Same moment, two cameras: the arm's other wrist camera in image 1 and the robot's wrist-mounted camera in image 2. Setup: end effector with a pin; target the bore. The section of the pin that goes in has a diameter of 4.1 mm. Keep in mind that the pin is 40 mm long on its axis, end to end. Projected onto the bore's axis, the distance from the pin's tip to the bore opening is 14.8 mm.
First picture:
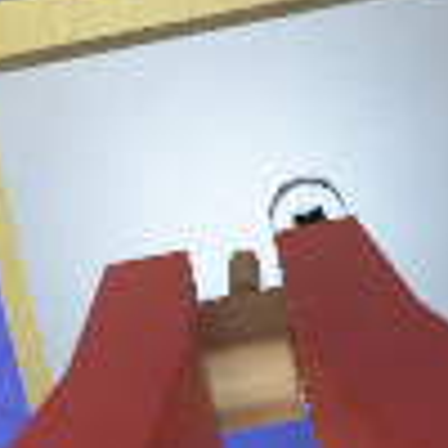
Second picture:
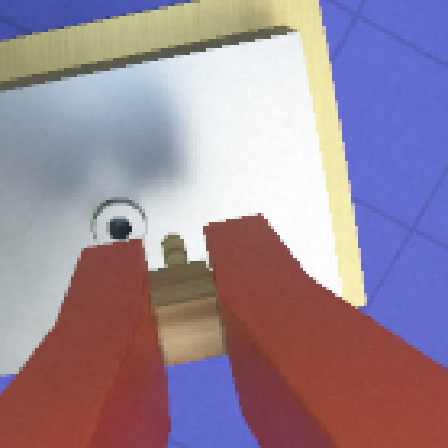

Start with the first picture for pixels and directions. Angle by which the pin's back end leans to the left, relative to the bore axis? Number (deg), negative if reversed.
+1
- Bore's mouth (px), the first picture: (309, 219)
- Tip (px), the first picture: (244, 263)
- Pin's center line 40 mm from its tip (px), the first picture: (253, 386)
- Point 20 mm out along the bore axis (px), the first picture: (323, 263)
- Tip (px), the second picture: (173, 243)
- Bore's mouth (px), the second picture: (119, 228)
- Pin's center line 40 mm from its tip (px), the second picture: (191, 331)
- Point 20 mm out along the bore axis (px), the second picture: (118, 261)
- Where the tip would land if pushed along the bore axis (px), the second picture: (169, 220)
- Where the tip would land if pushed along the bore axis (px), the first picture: (239, 230)
